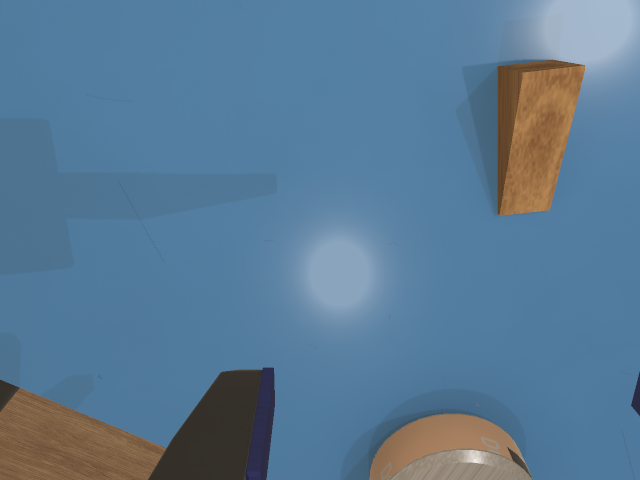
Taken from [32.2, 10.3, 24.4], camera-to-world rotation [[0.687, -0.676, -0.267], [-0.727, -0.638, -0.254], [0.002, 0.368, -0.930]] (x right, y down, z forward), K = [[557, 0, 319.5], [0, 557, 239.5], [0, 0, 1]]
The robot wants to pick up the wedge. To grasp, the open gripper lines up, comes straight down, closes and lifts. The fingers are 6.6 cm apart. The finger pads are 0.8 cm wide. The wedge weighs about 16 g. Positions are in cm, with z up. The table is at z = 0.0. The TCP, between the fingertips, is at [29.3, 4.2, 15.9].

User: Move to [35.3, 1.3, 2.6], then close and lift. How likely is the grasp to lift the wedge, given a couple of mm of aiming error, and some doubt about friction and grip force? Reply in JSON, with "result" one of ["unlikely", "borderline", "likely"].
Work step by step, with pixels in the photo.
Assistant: Open fingertips: [457, 128] and [625, 129]
Their height above the table: 2.6 cm
Way in: clear.
Between the pads: nothing. They close 0.2 cm short of it.
Answer: {"result": "unlikely"}

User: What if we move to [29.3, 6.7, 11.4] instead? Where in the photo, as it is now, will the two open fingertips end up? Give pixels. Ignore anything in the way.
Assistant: [212, 215] and [479, 216]

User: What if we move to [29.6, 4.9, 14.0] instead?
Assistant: [262, 303] and [575, 304]

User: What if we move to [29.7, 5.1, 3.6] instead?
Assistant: [287, 170] and [459, 171]
